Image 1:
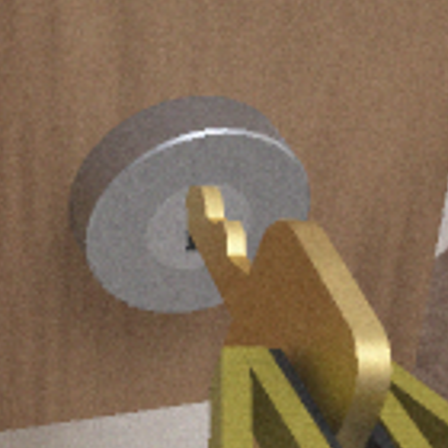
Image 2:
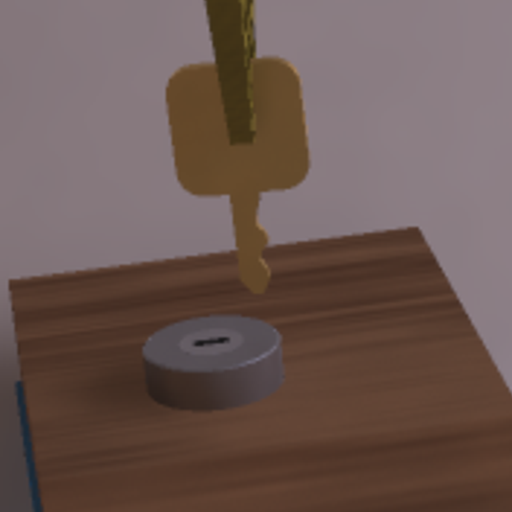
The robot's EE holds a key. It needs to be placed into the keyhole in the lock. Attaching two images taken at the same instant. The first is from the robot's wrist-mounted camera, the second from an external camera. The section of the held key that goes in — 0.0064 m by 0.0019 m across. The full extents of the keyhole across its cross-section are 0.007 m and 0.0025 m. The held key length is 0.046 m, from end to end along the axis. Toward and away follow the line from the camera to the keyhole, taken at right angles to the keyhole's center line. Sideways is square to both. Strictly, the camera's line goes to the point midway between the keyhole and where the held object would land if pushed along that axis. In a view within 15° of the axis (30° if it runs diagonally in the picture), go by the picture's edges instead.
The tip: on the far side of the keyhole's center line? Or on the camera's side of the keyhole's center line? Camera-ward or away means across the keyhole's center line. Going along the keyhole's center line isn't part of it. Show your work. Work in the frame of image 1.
Image 1: tip at [196, 192], keyhole at [198, 226]
Image 2: tip at [259, 291], keyhole at [211, 341]
Let g be the gap along the axis, d the offset away from image 1's camera, and s the offset to the right in image 1
s ≈ 1.8 mm
In image 1 it looks -3.6 mm out along the axis: 0.63 g + 0.78 d - 0.01 s = -3.6
In image 2 it looks 8.7 mm out along the axis: 0.92 g - 0.2 d - 0.33 s = 8.7
Solving: g = 7.7 mm, d = -10.8 mm
=> camera's side

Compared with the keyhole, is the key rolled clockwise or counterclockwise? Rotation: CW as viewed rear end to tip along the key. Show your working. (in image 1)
Across its tip, its midline runs from [187, 191] to [204, 192]
Matched to the keyhole, that would run from [187, 193] to [205, 190]
So it's rolled about 11° clockwise
=> clockwise

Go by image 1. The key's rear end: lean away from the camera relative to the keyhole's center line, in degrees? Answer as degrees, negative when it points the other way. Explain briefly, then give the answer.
Tip at [196, 192]
20 mm back along its center line: [251, 298]
If it were straight, that would be at [258, 293]
The difference has a component of 1.2 px away from the camera
At about 7.24 px/mm, that's 1.2 / 7.24 = 0.2 mm
Its rear end leans asin(0.2 / 20) = 1° that way, so its tip points towards the camera
=> 1

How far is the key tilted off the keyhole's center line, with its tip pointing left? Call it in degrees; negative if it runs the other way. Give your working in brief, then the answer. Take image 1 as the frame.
Tip at [196, 192]
20 mm back along its center line: [251, 298]
If it were straight, that would be at [258, 293]
The difference has a component of 8.8 px left
At about 10.41 px/mm, that's 8.8 / 10.41 = 0.8 mm
Its rear end leans asin(0.8 / 20) = 2° that way, so its tip points right
=> -2
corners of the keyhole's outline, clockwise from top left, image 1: [189, 204], [210, 200], [207, 248], [185, 252]
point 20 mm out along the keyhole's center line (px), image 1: [256, 324]
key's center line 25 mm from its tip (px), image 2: [243, 168]
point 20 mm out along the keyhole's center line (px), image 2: [201, 244]
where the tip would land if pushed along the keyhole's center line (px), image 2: [262, 328]
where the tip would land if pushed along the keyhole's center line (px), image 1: [175, 157]

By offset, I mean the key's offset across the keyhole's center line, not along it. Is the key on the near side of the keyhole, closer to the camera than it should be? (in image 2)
No

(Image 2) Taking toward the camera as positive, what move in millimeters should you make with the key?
4.2 mm
